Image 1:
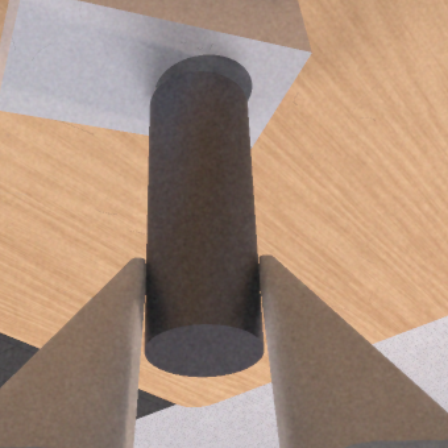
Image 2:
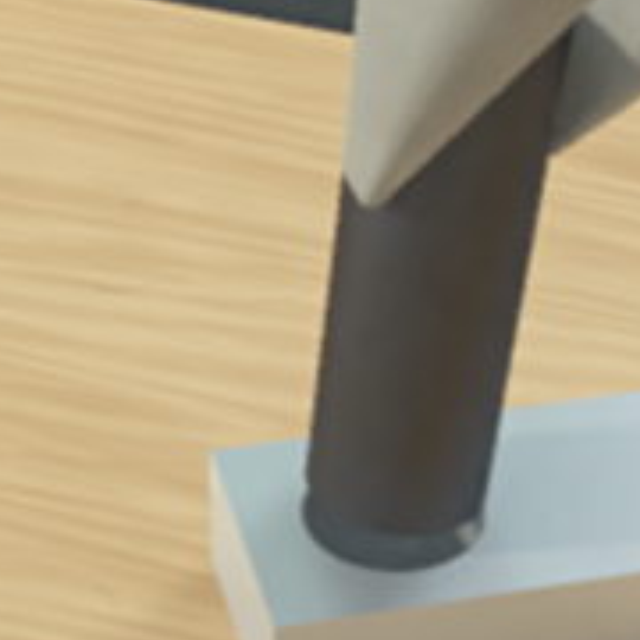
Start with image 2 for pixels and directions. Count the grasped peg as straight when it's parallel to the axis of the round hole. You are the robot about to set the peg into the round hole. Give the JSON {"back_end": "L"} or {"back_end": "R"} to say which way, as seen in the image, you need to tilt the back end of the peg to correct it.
{"back_end": "L"}
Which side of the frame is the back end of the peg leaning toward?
Right
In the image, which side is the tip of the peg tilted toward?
Left
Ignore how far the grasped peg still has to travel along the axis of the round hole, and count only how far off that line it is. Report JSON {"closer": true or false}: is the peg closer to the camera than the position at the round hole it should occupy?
{"closer": false}
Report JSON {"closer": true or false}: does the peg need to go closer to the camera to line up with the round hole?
{"closer": true}
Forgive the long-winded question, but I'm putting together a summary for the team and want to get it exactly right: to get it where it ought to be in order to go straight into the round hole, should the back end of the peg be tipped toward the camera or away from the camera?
Toward
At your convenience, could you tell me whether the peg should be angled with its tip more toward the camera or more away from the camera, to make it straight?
Away
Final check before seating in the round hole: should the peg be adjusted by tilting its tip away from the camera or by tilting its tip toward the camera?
It should be adjusted by tilting its tip 3° away from the camera.
